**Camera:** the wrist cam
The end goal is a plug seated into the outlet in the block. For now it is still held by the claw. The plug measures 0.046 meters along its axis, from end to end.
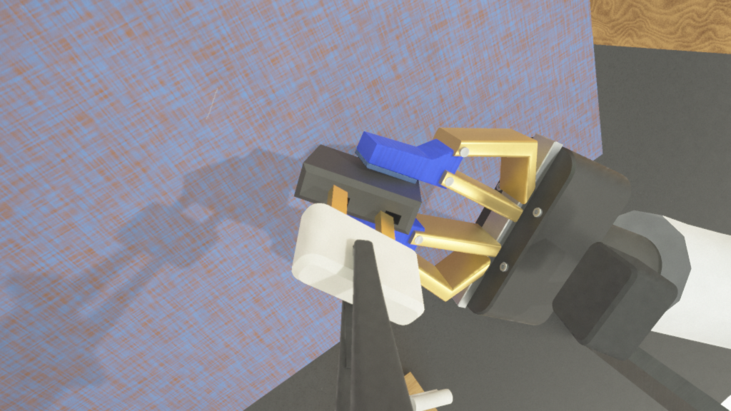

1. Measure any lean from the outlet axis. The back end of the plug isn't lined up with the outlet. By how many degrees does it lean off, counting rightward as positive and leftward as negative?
+9°
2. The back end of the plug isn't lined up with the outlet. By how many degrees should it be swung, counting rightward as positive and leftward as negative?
-9°
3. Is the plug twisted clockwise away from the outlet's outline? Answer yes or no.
Yes
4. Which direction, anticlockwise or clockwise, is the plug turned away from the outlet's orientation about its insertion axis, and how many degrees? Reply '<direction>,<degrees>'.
clockwise,17
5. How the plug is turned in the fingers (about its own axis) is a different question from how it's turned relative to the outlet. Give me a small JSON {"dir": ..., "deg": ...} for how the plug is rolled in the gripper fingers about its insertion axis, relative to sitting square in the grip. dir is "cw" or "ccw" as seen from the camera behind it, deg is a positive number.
{"dir": "cw", "deg": 24}
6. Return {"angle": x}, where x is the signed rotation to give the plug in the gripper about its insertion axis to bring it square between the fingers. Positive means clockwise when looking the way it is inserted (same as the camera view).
{"angle": -24}
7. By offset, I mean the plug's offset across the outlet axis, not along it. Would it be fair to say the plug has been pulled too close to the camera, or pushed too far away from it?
pulled
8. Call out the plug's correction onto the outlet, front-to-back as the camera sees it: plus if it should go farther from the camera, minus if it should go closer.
+3.0 mm
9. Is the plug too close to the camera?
Yes.
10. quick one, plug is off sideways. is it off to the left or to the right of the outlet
to the left
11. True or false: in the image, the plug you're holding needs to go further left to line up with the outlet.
False
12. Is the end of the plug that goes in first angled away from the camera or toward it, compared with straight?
toward
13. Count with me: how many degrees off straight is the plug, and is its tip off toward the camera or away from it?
17 degrees, toward the camera.
